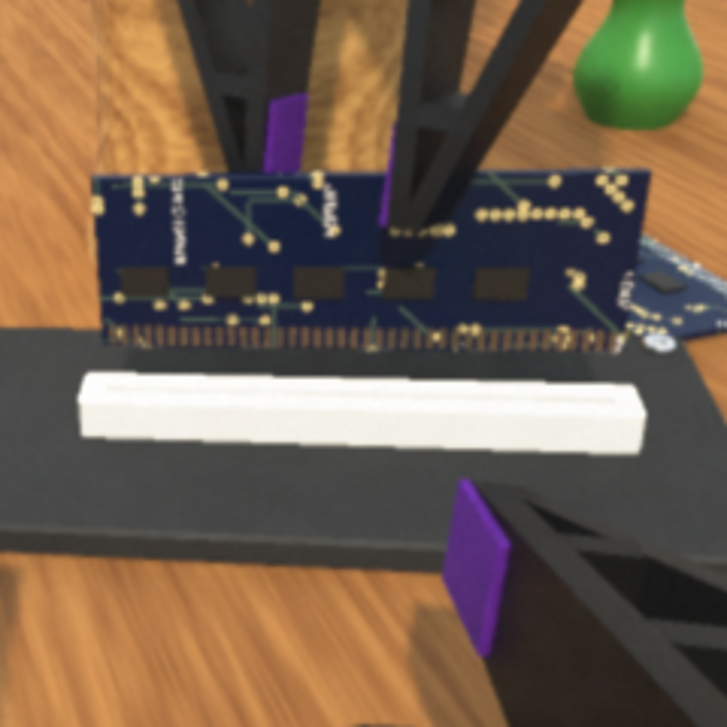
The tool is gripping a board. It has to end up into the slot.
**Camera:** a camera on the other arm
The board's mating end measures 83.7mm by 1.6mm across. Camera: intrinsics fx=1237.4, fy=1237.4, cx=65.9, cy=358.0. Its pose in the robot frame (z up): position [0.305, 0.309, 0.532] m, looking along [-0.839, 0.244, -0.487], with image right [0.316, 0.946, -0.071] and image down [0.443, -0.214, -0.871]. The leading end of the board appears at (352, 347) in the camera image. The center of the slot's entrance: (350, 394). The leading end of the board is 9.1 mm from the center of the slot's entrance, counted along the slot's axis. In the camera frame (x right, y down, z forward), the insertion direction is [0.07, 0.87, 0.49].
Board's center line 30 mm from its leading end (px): (359, 176)
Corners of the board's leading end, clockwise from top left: (114, 341), (607, 348), (609, 353), (113, 346)
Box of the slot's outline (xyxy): [110, 385, 607, 403]
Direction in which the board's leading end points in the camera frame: [0.08, 0.87, 0.49]
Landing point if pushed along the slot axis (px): (350, 394)
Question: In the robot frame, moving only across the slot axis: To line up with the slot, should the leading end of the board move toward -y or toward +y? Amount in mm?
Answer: 0.0 mm
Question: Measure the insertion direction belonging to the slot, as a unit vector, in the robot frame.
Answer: [0.00, 0.00, -1.00]
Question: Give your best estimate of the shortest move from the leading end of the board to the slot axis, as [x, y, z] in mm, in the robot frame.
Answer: [0.0, 0.0, 0.0]
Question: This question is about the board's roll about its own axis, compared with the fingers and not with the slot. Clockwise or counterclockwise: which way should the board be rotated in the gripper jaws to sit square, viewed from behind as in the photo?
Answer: Clockwise
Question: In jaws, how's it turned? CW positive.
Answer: -30°
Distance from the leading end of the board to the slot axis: 0.0 mm
